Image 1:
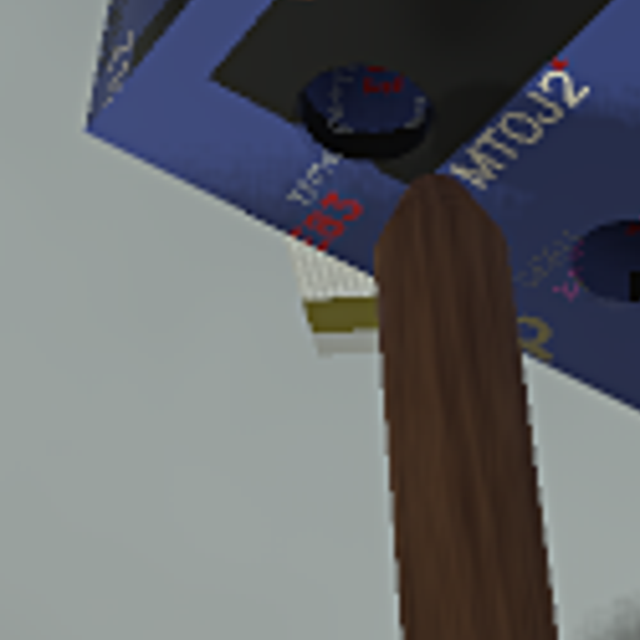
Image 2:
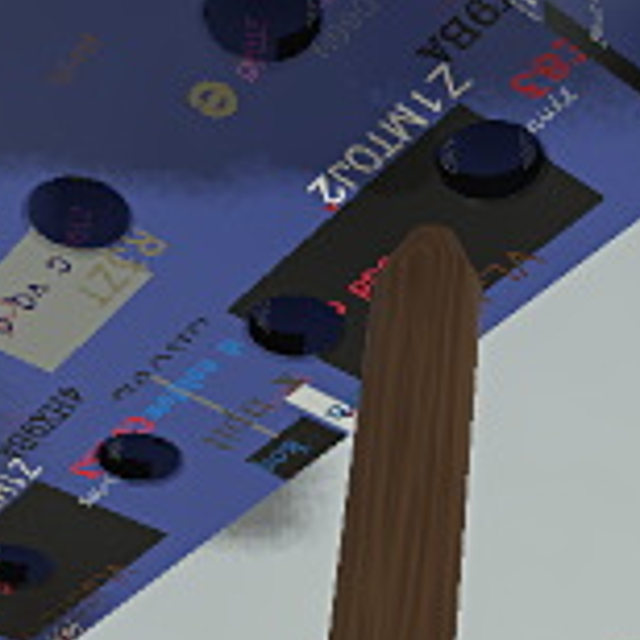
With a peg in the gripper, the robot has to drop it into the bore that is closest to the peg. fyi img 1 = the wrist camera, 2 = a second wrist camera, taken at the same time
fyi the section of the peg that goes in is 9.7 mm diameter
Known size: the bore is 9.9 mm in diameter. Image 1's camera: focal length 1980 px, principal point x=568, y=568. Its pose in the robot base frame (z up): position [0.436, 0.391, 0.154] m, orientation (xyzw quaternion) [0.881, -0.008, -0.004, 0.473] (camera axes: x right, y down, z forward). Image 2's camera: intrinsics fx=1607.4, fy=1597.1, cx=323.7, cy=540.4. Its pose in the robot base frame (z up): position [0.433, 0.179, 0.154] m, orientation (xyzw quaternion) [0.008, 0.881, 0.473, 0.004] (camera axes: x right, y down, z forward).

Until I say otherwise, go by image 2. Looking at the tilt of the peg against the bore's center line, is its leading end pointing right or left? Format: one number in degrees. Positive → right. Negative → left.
6
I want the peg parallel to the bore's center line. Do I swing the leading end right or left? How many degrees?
6° left
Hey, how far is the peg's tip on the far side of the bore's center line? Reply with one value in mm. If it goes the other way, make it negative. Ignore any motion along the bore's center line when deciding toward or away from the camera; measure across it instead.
0.3
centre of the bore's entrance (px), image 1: x=365, y=119
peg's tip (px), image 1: x=435, y=196
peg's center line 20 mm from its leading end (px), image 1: x=456, y=408
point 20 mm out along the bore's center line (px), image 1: x=349, y=321
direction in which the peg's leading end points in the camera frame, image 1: [-0.11, -0.82, 0.56]
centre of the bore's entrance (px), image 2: x=490, y=165
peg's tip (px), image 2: x=432, y=242
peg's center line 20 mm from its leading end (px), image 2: x=414, y=418
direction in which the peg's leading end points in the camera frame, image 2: [0.11, -0.84, 0.54]
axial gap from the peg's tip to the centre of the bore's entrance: 8.9 mm
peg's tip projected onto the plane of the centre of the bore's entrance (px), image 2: x=428, y=172
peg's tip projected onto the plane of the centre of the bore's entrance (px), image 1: x=439, y=110
